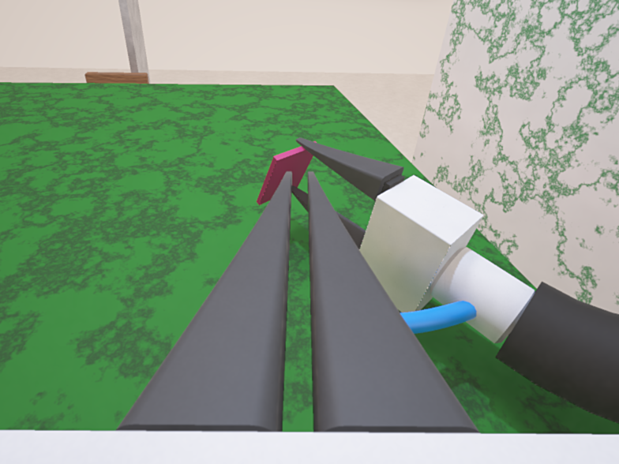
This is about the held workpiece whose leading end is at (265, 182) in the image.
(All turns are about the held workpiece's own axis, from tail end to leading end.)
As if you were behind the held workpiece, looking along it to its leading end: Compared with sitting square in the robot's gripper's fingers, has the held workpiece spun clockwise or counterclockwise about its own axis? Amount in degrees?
16° counterclockwise
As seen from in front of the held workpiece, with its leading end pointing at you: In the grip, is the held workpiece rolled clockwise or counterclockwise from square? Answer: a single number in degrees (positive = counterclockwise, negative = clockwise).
-16
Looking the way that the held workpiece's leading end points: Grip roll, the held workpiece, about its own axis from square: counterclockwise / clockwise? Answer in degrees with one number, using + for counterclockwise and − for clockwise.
16
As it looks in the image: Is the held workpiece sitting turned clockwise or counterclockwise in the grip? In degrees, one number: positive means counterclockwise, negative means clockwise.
-16
